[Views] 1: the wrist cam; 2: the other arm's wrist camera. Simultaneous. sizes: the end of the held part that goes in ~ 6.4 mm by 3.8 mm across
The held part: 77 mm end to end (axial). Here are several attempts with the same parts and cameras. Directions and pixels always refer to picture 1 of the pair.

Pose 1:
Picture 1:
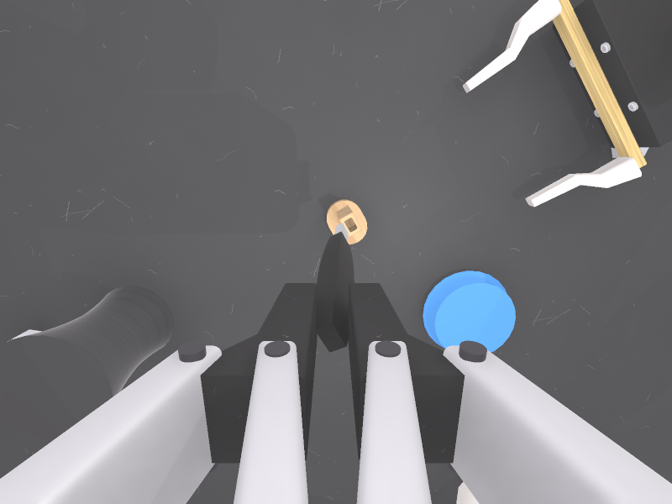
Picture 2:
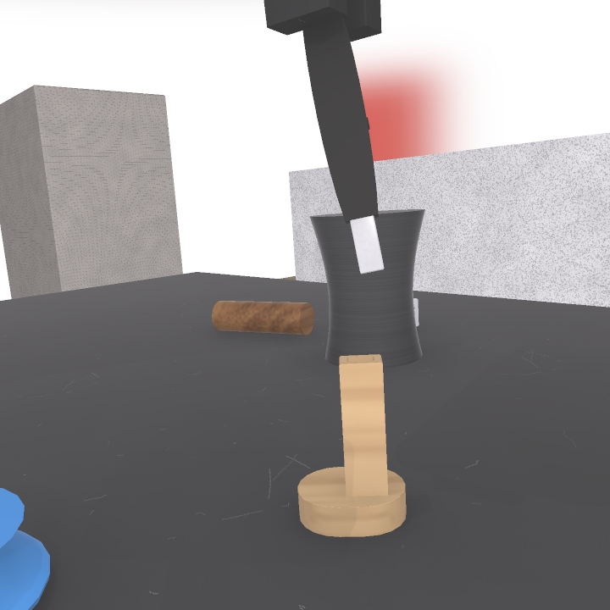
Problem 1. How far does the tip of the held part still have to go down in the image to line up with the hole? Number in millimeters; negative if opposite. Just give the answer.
1.4
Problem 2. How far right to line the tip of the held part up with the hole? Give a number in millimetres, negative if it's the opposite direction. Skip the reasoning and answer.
6.2
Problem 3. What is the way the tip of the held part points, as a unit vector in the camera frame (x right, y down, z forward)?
[0.07, -0.45, 0.89]

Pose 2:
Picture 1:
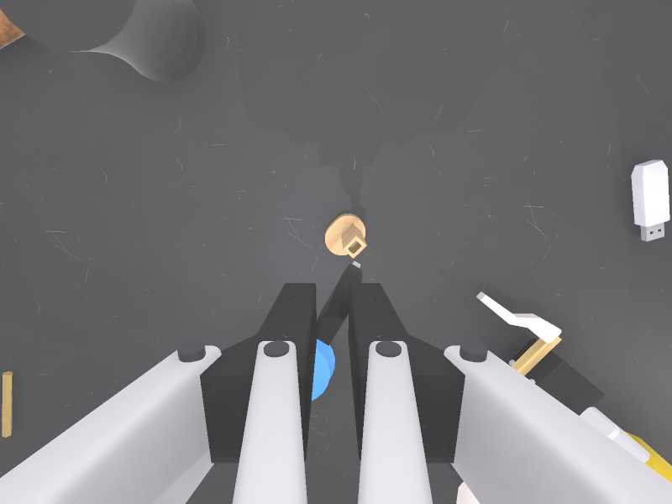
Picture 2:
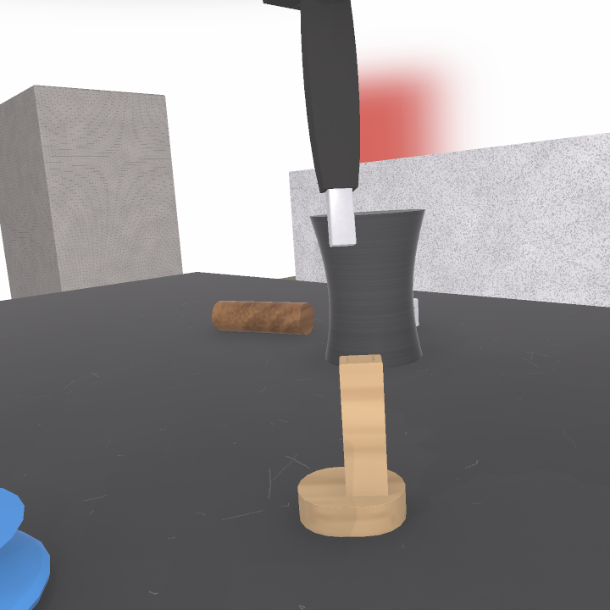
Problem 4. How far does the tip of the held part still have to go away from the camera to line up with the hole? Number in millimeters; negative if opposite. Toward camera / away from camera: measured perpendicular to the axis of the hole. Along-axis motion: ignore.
-1.7
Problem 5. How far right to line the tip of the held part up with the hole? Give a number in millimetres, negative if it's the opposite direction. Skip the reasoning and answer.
2.6
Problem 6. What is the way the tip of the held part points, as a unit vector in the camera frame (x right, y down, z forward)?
[0.16, -0.17, 0.97]

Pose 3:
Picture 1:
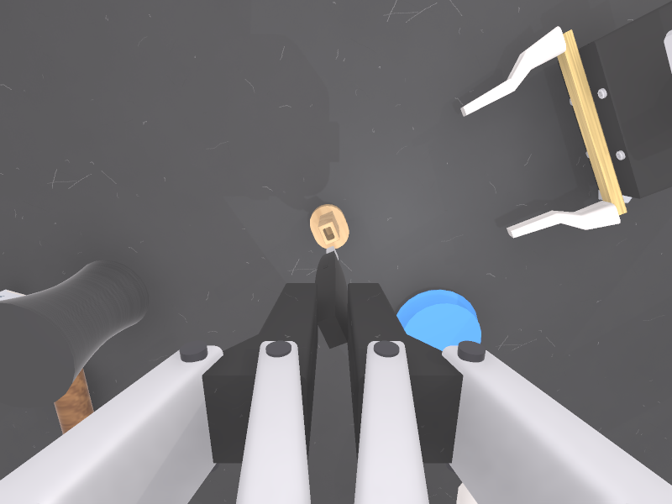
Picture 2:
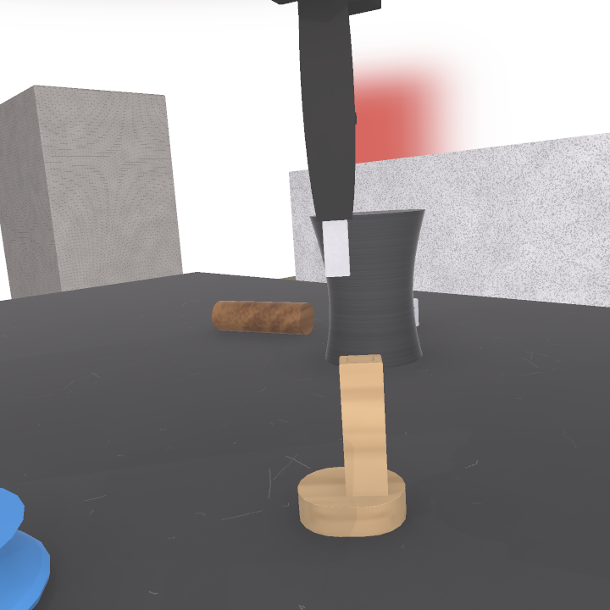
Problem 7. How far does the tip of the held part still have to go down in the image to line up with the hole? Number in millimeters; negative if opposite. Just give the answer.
-4.4
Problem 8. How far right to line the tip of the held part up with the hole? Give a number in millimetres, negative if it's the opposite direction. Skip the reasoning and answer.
-1.9
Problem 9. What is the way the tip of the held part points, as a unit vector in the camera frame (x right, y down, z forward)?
[0.00, -0.28, 0.96]

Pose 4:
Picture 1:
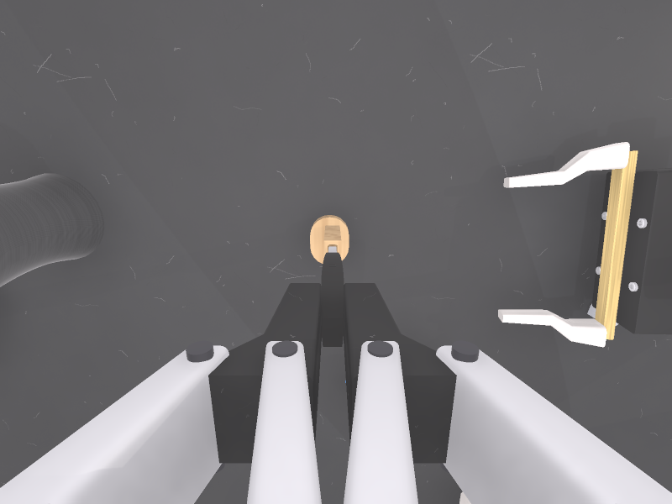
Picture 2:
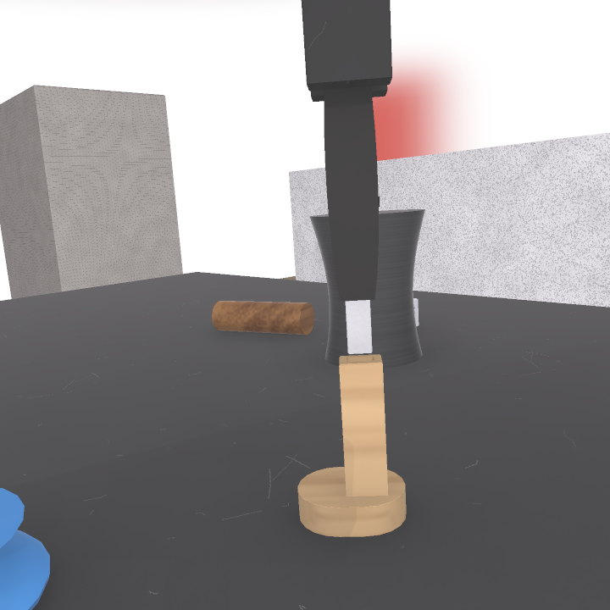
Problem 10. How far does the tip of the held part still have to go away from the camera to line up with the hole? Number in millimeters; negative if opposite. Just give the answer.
0.0
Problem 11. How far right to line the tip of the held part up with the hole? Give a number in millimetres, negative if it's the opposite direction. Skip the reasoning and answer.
0.0
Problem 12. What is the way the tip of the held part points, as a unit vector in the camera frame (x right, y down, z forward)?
[0.00, -0.28, 0.96]

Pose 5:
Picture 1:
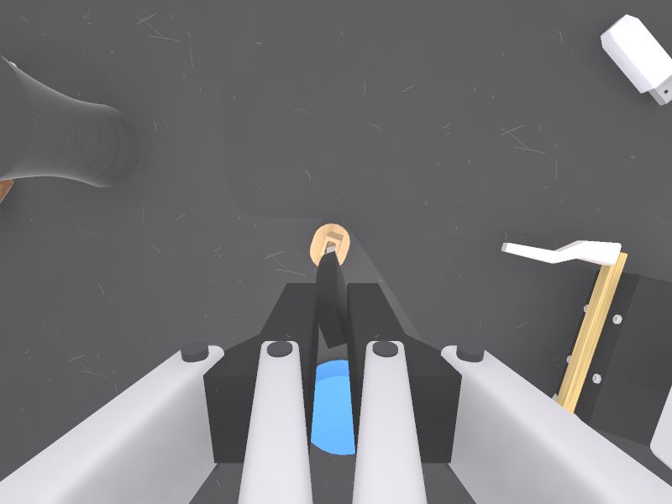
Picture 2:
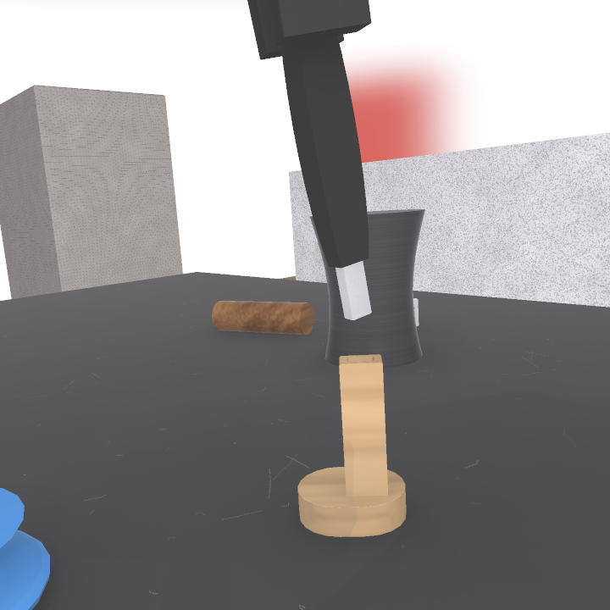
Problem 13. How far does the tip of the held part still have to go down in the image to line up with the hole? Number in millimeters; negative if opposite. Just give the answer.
-0.7
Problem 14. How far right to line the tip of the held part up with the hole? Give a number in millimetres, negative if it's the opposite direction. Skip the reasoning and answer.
-2.1
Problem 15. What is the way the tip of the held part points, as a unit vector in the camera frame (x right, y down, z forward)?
[0.00, -0.28, 0.96]
